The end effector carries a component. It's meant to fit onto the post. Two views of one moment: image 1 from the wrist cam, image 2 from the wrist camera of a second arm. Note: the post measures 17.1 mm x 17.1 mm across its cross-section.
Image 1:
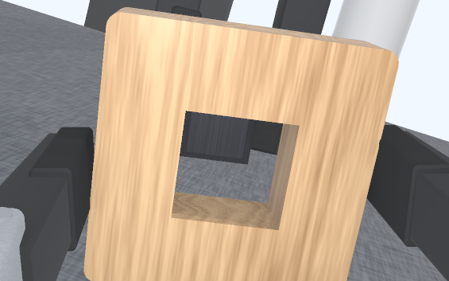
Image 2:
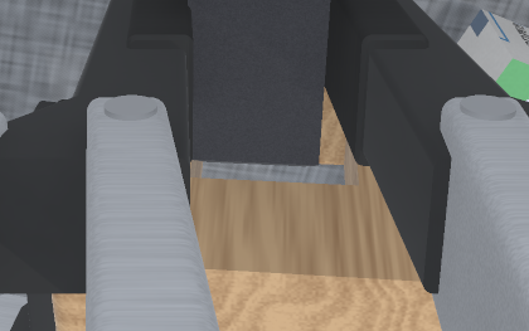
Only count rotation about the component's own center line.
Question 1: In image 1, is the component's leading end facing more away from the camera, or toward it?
Away
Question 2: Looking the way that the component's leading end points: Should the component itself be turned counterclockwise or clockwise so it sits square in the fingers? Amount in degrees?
Counterclockwise, 7.9 degrees
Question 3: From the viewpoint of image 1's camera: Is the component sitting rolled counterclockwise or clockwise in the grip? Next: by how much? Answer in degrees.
Clockwise, 7.9 degrees
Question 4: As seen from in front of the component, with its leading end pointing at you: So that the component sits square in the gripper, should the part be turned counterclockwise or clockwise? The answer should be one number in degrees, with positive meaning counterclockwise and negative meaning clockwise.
-7.9
